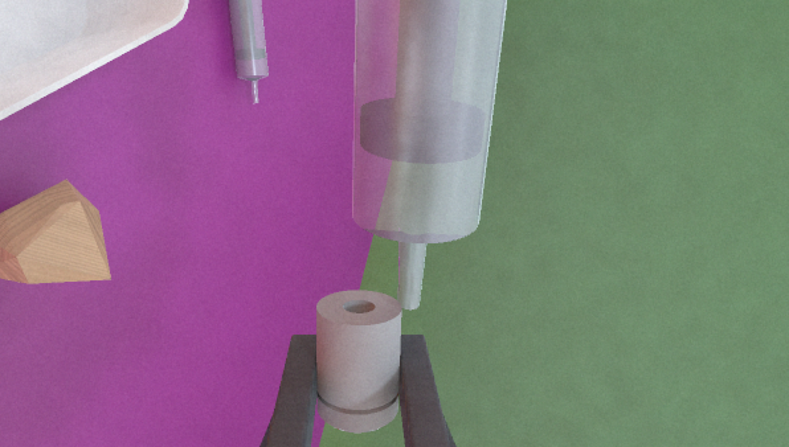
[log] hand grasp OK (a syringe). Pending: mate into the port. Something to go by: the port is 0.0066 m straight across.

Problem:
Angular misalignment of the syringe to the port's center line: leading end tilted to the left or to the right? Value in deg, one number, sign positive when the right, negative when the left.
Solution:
-1
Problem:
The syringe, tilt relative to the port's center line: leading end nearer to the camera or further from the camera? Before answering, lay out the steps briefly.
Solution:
If it were straight, the syringe would be seen about 66° from end-on
It's seen about 56° from end-on
Its back end leans 66 - 56 = 10° nearer to the camera, so its leading end points further from the camera
=> further
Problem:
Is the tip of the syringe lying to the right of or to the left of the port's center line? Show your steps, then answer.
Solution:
Leading end at (408,303), port at (359,306)
Gap along the axis ≈ 1.0 mm
Pushed straight in, it lands at (408,308)
Its miss has a component of 49.4 px to the right
Scale that way ≈ 4.9 px/mm
Offset = 49.4 / 4.9 = 10.1 mm
=> right
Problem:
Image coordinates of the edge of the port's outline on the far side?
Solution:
(359,299)
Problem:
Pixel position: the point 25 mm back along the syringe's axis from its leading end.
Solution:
(416,189)
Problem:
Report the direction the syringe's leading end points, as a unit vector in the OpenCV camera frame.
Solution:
[-0.02, 0.91, 0.41]
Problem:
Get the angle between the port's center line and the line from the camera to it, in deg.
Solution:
66
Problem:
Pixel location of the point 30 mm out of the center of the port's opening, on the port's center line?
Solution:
(361,161)
